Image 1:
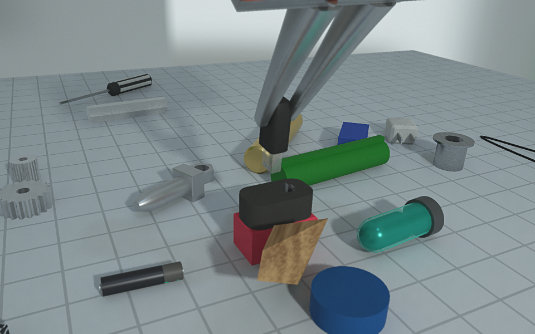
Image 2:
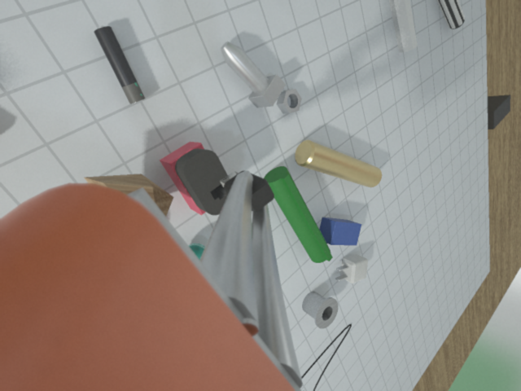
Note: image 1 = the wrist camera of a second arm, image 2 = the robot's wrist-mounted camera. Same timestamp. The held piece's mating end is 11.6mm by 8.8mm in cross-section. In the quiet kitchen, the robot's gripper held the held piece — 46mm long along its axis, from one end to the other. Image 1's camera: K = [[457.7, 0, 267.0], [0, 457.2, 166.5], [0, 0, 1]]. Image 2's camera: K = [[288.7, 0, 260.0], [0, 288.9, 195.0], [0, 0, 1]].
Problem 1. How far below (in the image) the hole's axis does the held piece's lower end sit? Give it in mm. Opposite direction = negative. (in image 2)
-9

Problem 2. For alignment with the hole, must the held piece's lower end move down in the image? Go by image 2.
yes

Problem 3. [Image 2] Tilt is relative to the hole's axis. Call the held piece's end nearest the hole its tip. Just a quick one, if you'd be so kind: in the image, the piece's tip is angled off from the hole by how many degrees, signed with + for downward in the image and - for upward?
-5°

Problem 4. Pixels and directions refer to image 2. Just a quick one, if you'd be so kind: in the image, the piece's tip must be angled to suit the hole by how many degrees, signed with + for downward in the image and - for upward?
+5°

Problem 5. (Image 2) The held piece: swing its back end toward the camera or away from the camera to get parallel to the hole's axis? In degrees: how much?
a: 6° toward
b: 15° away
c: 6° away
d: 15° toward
c
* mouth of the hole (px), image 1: (285, 187)
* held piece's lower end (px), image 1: (271, 168)
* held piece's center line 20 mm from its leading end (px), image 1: (273, 139)
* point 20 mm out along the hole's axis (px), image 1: (287, 158)
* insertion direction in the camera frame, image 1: [-0.03, 0.91, 0.41]
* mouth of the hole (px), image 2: (219, 191)
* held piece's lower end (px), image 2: (229, 179)
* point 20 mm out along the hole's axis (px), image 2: (233, 196)
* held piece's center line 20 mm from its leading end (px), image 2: (241, 186)
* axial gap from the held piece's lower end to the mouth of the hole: 12 mm
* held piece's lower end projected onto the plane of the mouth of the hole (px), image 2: (220, 177)
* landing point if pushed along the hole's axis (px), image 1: (270, 186)
